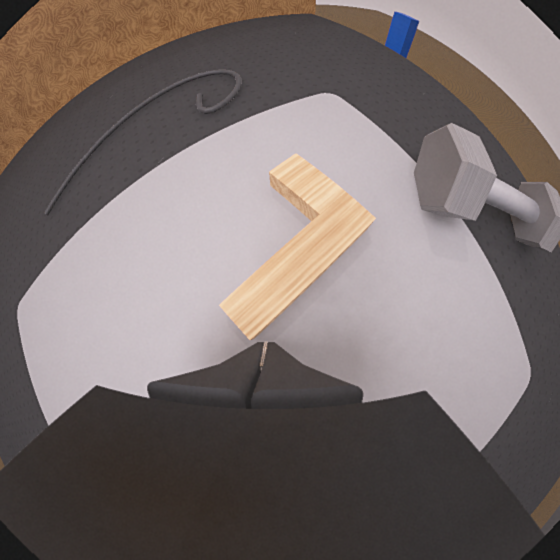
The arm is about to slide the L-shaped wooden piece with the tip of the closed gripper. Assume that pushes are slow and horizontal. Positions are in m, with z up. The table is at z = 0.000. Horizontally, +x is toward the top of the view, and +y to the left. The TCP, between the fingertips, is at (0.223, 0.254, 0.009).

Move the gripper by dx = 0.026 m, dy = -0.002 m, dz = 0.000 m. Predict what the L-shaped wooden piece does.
It slides, and turns clockwise by about 10° (seen from above).

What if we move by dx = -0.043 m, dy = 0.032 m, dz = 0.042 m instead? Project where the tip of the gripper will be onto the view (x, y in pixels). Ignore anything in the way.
(185, 455)
